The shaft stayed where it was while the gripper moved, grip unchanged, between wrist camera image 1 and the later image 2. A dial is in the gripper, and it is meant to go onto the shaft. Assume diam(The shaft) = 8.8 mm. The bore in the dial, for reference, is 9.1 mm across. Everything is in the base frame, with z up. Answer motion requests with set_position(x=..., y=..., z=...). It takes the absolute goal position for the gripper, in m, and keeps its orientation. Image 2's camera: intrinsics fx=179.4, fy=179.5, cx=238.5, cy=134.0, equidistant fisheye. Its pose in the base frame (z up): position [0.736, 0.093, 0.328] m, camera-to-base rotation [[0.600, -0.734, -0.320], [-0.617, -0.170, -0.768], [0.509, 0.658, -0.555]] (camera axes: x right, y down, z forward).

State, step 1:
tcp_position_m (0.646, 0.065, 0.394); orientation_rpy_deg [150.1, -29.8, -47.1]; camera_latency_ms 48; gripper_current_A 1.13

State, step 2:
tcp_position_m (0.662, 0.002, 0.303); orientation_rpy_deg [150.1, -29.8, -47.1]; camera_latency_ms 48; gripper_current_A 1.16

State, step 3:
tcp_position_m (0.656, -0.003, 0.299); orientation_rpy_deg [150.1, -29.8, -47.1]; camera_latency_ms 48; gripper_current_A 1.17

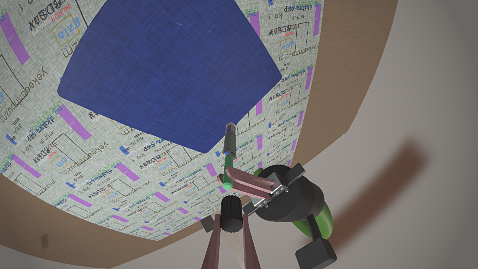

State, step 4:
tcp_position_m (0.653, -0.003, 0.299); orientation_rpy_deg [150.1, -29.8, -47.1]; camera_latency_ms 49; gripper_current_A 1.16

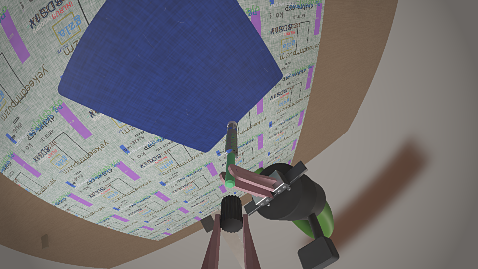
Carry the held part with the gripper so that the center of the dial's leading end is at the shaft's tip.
set_position(x=0.652, y=-0.014, z=0.282)
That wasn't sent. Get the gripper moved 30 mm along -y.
set_position(x=0.653, y=-0.033, z=0.299)
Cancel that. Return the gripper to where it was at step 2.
set_position(x=0.662, y=0.002, z=0.303)
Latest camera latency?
49 ms
